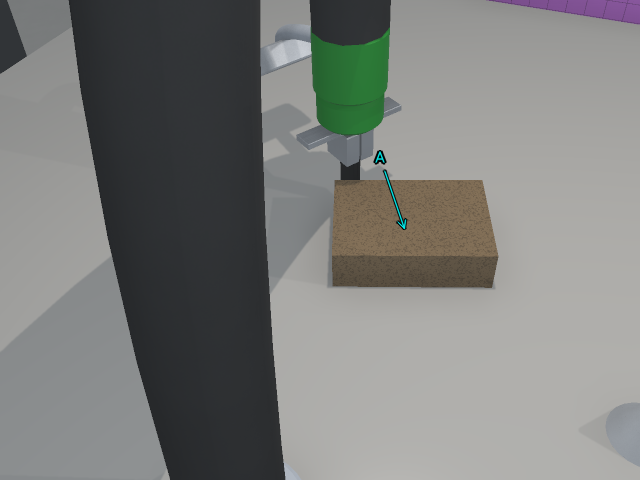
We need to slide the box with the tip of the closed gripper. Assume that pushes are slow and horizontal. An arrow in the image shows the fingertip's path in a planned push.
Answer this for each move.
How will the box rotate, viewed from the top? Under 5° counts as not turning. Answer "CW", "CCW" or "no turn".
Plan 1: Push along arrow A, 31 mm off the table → CCW
